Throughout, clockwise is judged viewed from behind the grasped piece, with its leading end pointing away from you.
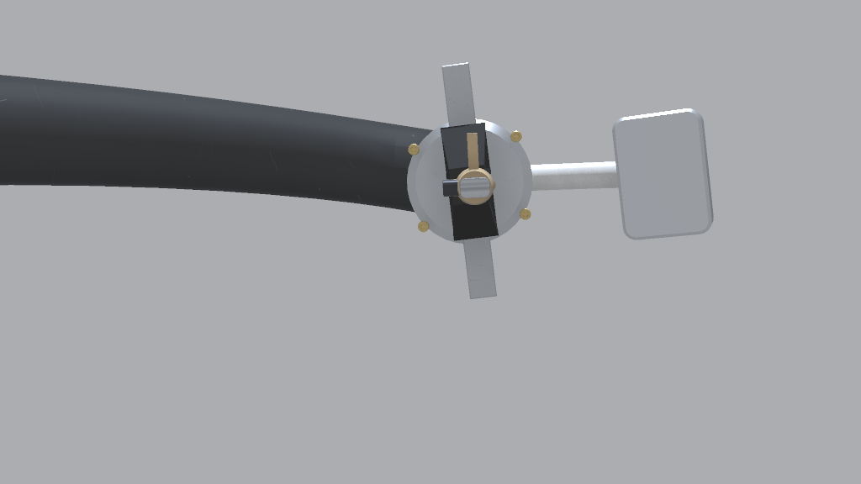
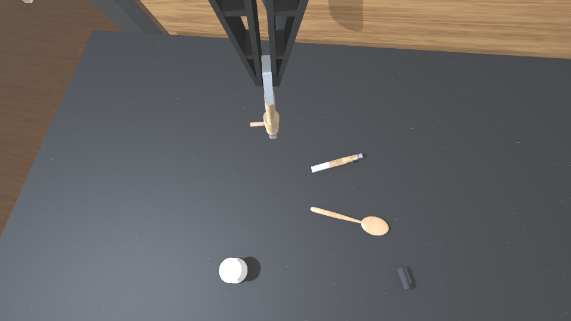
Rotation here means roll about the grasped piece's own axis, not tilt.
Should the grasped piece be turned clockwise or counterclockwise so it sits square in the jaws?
Clockwise
